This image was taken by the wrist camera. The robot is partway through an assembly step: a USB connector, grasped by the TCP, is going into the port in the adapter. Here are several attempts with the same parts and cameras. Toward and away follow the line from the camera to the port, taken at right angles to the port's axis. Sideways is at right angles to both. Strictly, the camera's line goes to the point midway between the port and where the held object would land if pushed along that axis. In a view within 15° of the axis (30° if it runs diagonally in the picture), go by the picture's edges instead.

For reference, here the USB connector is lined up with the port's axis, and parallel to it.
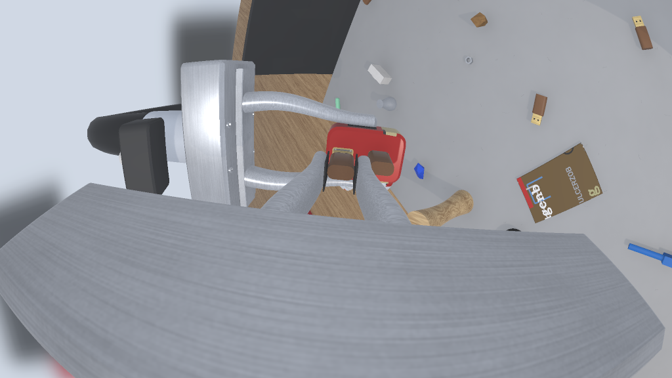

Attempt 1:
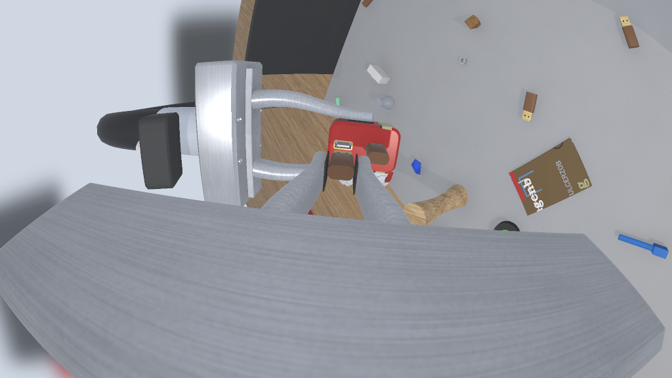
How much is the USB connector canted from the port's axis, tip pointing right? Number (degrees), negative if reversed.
0
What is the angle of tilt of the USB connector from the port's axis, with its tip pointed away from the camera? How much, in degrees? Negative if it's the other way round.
0
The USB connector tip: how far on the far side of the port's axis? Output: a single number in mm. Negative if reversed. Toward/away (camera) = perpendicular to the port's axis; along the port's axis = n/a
0
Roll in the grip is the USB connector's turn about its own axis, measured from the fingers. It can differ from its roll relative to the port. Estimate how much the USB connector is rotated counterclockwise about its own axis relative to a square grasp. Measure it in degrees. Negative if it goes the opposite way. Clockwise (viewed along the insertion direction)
0
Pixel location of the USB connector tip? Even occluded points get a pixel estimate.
(342, 153)

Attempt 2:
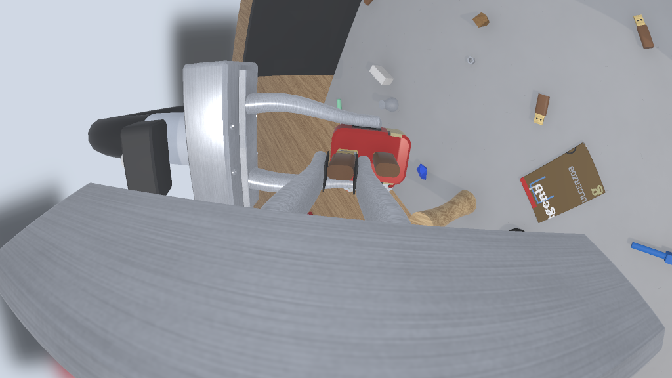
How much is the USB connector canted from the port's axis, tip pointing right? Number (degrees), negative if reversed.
4
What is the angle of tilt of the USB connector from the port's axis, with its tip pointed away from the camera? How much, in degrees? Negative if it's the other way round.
0
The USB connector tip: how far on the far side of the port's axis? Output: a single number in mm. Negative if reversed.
0
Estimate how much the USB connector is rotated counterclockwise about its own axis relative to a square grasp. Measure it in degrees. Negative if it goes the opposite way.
4
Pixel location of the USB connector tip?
(345, 154)

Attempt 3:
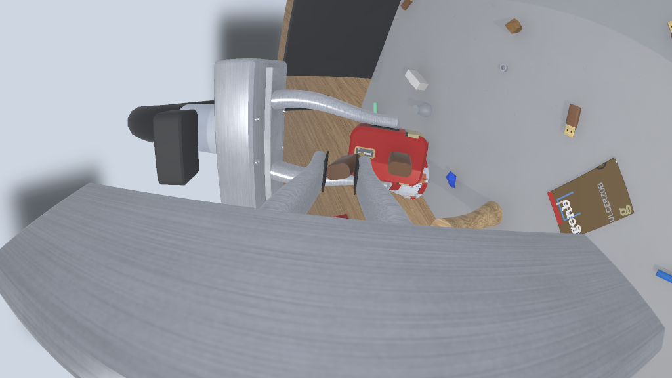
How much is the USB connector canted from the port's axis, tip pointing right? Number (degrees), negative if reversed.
9
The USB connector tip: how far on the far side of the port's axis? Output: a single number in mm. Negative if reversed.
3
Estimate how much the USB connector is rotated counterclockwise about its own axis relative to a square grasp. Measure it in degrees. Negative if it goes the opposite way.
23
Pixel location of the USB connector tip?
(356, 156)

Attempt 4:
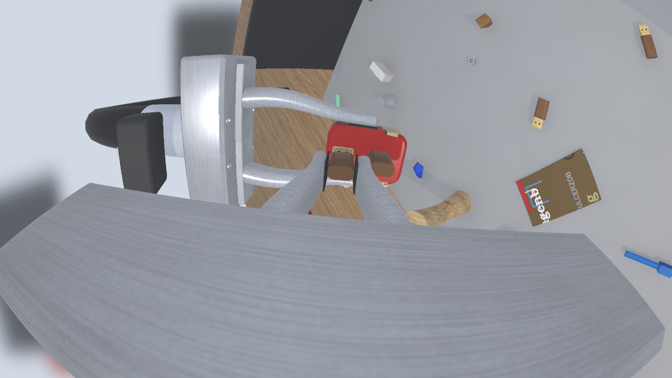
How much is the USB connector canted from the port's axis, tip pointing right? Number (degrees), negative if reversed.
0
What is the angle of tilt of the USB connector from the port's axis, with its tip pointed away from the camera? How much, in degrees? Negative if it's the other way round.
-1
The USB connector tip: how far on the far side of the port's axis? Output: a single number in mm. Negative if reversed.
0
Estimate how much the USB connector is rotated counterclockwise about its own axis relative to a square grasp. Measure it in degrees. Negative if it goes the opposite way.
0
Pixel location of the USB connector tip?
(342, 152)

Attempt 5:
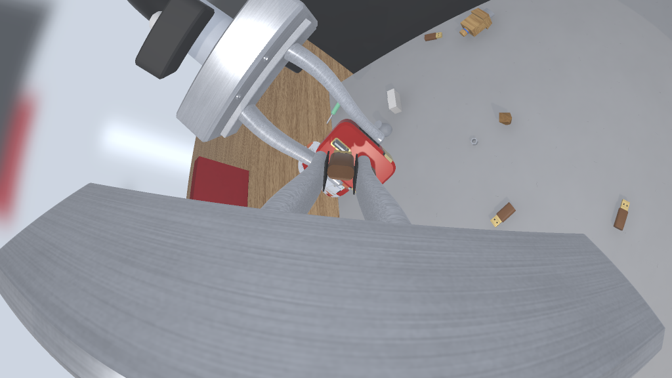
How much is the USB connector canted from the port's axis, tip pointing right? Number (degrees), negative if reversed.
-2
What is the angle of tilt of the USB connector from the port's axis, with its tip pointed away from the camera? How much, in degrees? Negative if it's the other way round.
-1
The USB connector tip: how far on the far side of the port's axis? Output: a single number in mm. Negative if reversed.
2
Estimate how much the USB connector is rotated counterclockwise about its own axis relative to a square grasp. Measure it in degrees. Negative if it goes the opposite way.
0
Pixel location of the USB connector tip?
(342, 153)

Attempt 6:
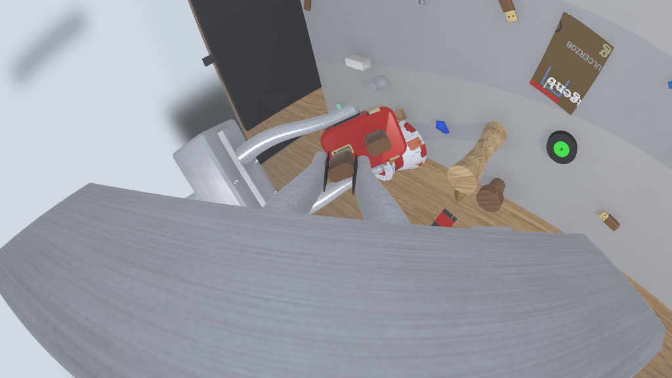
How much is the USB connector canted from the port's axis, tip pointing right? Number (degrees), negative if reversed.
0
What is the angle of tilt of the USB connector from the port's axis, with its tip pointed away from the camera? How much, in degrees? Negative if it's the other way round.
0
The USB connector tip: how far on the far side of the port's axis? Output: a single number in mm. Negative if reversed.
0
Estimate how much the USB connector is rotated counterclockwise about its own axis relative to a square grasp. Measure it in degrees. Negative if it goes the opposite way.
31
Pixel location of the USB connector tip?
(342, 153)

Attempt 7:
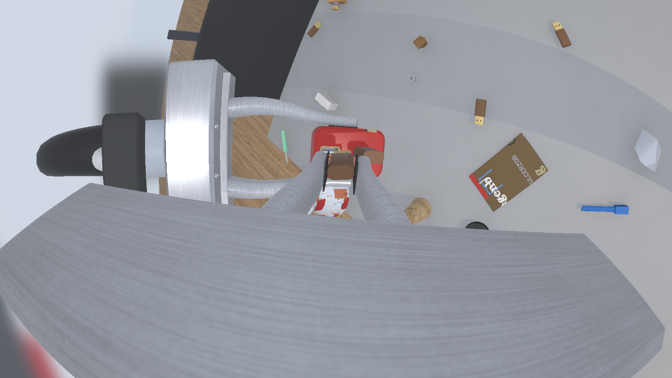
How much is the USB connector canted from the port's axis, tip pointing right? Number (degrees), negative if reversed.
16
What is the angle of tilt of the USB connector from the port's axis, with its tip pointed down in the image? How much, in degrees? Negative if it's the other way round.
-10
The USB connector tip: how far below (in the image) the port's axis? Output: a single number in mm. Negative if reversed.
0
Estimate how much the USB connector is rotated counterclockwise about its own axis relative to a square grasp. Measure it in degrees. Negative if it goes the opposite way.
9
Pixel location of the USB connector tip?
(342, 153)
